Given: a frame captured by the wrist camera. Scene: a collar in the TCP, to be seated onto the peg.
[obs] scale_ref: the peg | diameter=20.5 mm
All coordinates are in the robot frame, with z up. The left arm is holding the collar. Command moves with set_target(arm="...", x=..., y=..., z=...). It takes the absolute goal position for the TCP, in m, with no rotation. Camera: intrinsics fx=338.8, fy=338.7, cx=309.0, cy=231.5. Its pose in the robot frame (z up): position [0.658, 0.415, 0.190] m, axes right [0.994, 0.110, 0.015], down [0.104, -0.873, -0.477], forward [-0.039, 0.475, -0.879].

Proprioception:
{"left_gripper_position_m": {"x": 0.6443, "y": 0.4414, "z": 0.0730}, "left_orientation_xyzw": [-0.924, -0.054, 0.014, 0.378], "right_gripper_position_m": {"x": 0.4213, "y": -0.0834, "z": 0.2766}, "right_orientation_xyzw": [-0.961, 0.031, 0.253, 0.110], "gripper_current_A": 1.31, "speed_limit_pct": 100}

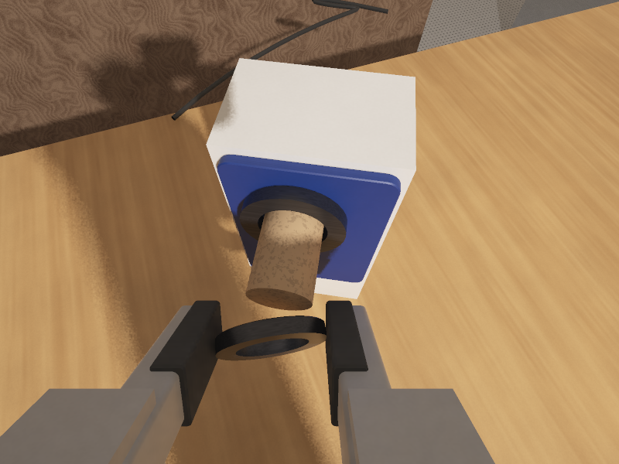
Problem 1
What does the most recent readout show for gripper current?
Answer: 1.31 A
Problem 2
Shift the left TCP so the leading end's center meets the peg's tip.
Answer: set_target(arm="left", x=0.6468, y=0.4481, z=0.0875)
